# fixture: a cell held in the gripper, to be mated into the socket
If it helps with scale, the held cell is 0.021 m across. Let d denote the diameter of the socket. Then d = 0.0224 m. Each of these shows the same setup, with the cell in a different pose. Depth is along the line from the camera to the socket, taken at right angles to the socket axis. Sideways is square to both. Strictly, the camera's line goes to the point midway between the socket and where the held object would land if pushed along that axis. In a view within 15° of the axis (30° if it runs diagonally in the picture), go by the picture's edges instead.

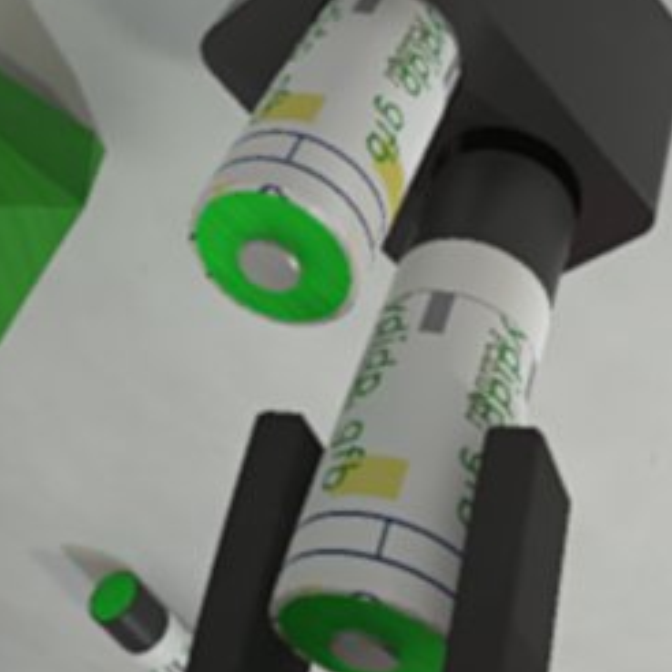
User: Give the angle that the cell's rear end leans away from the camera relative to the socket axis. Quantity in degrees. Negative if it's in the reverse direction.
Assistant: 0.0

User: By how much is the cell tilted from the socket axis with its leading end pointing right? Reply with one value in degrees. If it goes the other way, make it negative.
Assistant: -0.2

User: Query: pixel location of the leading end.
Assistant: [502, 208]

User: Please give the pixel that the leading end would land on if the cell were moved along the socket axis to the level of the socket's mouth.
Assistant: [509, 189]

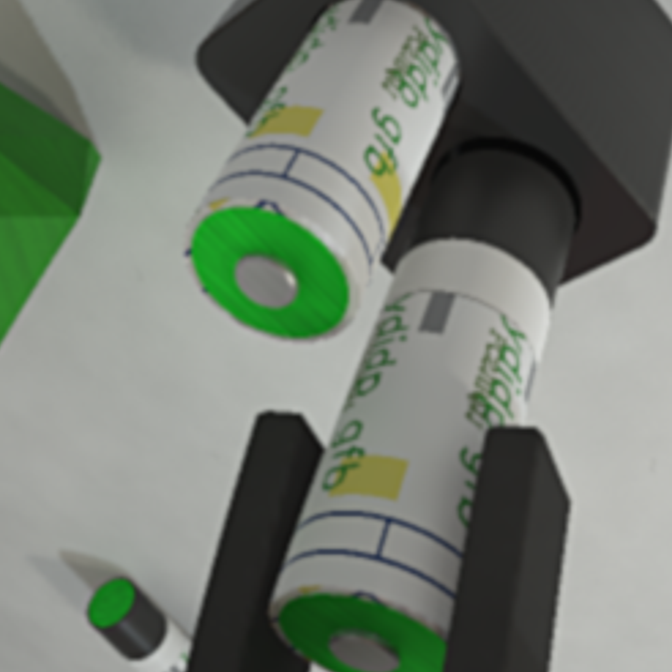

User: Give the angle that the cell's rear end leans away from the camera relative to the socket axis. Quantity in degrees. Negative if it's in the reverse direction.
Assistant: 0.0

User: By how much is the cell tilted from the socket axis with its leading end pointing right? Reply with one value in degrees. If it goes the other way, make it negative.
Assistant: 0.0

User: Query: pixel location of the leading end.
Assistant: [502, 208]

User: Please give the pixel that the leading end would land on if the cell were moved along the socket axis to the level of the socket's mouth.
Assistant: [505, 200]

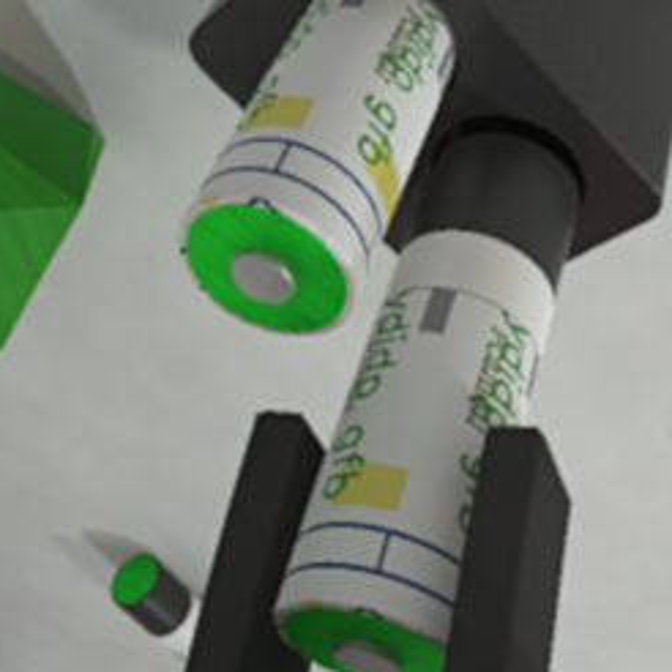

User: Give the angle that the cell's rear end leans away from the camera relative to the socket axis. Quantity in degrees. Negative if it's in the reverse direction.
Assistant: 2.1

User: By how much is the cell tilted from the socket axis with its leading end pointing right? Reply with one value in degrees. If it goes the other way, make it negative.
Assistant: 0.6

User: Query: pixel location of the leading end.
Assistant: [506, 189]

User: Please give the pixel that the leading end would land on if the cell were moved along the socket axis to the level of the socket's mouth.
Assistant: [509, 180]

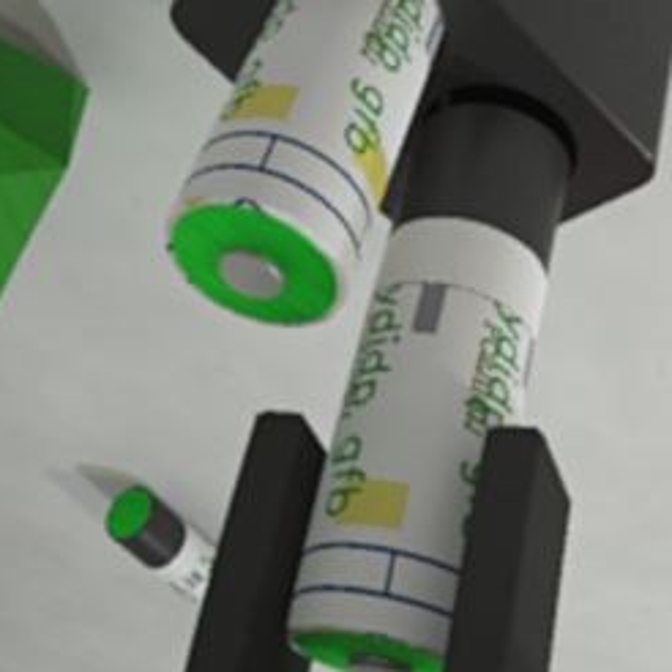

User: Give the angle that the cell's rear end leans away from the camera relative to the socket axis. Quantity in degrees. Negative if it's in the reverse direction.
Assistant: 4.7

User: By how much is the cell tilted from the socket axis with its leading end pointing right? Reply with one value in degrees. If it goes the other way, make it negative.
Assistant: -1.1

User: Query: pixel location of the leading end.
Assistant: [493, 155]

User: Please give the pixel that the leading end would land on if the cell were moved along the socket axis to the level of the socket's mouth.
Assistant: [497, 141]

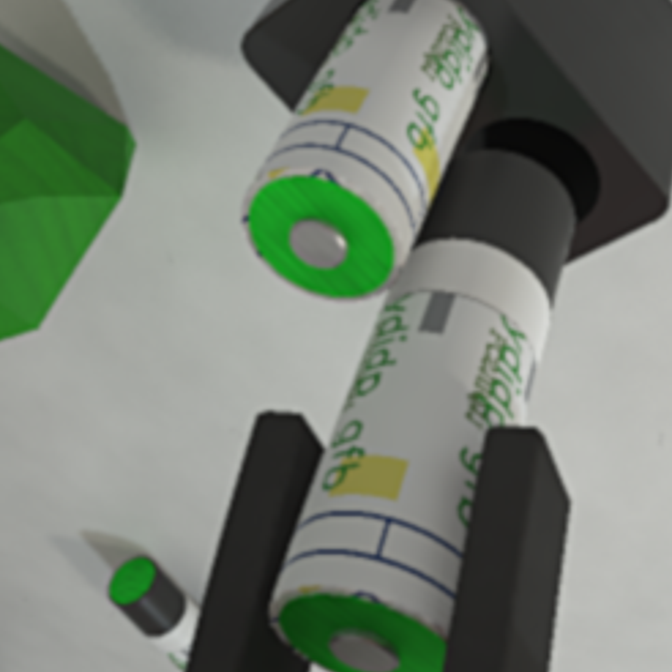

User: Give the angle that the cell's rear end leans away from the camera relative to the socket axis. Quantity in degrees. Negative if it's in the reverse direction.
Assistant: 0.0

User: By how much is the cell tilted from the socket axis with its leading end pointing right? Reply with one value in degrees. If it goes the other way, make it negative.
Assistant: 0.0

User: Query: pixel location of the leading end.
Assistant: [502, 208]

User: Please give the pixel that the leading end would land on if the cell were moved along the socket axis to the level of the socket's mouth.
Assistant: [524, 145]

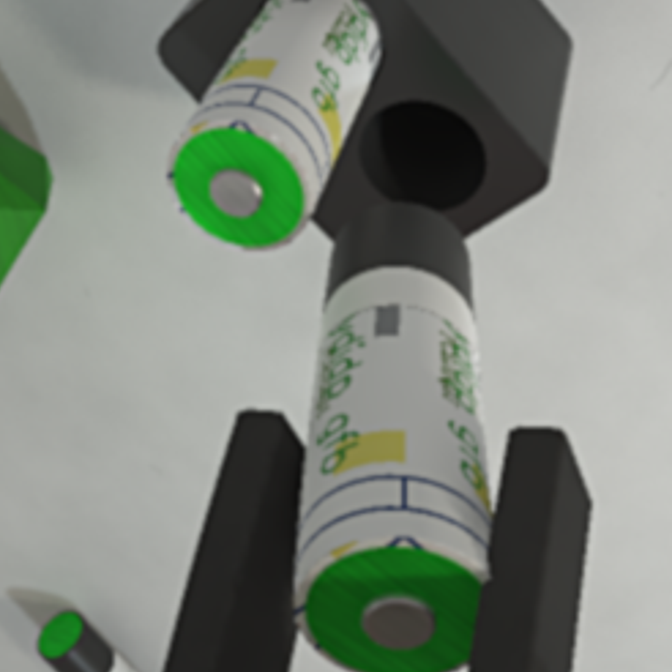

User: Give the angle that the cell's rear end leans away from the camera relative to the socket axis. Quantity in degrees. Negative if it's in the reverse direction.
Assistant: -11.2

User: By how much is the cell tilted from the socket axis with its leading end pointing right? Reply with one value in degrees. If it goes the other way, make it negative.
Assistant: -7.1

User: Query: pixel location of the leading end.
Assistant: [400, 265]

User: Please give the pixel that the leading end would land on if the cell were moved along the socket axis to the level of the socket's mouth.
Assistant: [435, 151]

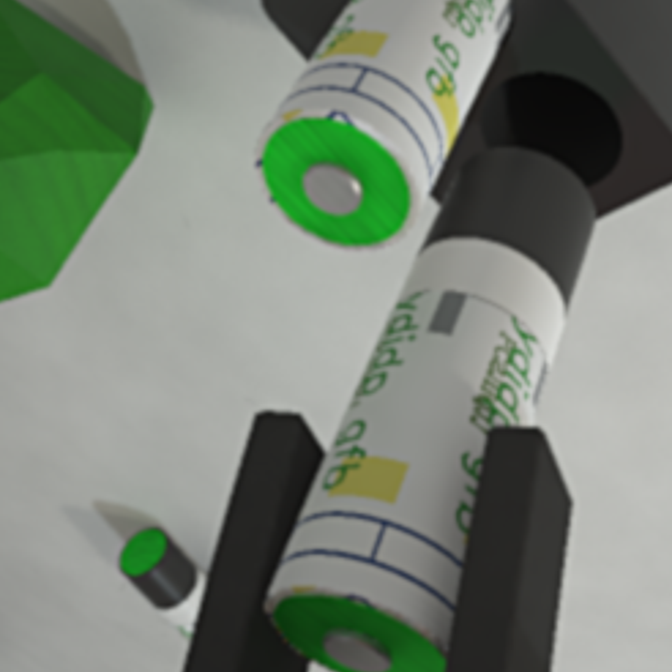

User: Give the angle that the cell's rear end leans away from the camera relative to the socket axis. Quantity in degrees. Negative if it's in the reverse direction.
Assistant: 1.3

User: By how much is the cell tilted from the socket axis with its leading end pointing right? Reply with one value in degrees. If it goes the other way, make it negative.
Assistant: 1.6

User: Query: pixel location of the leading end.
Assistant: [523, 205]

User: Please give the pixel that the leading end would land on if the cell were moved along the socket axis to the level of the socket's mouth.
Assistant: [550, 133]
